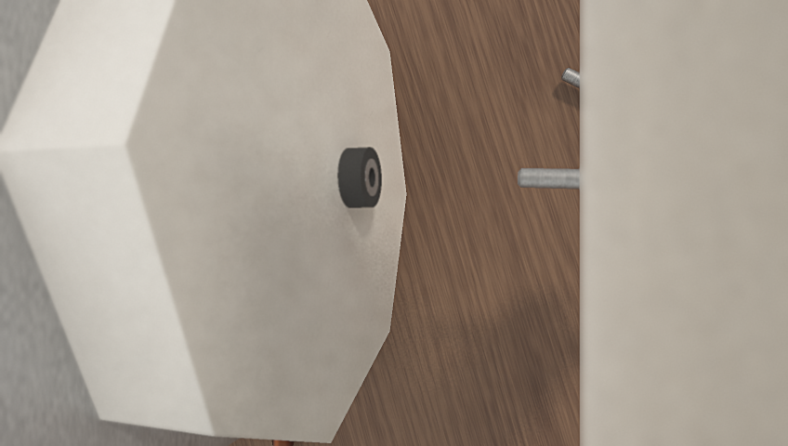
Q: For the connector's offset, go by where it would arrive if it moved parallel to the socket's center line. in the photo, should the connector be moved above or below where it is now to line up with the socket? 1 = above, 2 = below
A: 1
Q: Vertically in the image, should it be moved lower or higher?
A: Higher
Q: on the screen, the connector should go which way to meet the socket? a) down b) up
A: b
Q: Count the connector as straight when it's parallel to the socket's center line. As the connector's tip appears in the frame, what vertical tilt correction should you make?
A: Tip tilted down
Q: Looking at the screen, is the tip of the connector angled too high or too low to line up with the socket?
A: Too high
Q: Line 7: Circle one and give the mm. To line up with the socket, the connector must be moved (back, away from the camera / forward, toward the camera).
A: Forward, toward the camera, 1.6 mm
